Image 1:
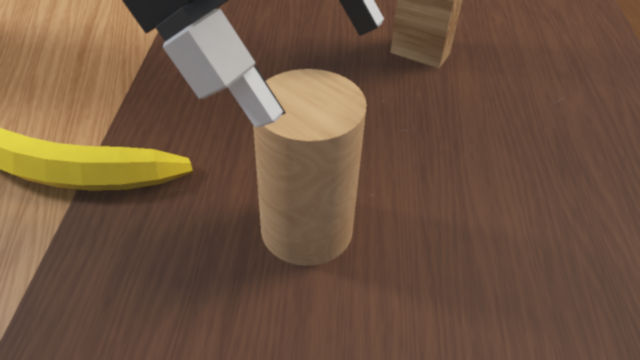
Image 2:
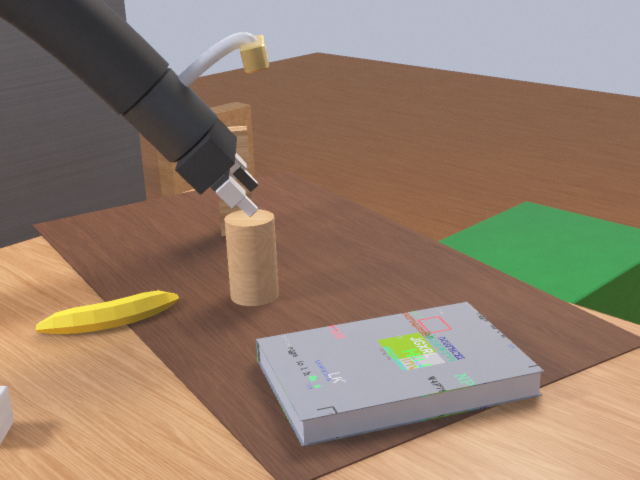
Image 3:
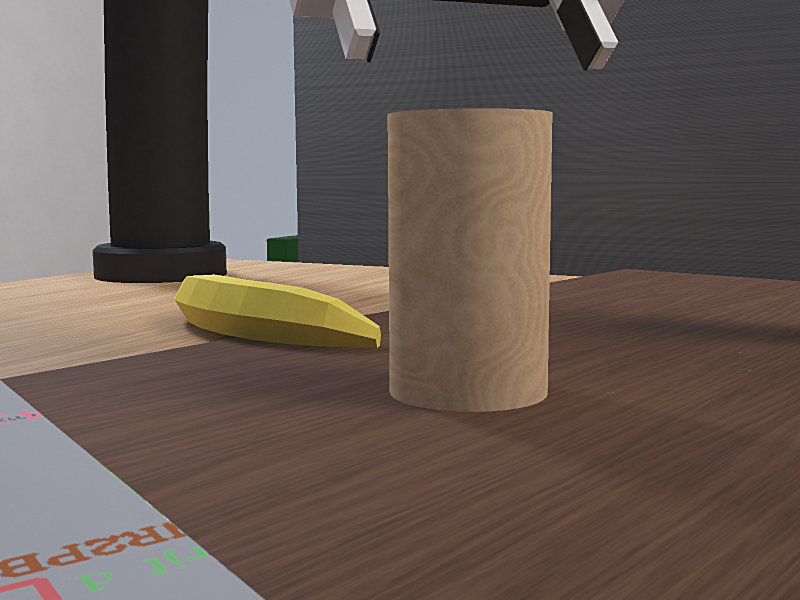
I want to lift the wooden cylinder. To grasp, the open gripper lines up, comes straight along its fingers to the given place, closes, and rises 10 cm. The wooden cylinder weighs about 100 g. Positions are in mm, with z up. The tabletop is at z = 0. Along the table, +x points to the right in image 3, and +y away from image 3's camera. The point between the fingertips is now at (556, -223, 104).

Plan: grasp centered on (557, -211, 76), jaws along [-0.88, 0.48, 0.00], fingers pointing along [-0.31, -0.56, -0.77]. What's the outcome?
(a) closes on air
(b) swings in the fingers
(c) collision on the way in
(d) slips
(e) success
e
